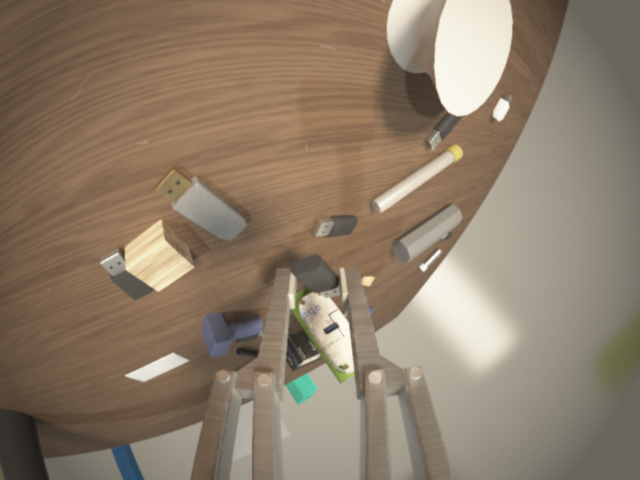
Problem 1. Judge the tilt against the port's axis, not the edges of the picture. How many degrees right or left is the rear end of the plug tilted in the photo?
26° left.
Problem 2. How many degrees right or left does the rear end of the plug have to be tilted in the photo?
26° right.
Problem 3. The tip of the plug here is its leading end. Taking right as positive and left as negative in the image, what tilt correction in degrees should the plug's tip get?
-26°
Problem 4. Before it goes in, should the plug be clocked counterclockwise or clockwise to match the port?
counterclockwise
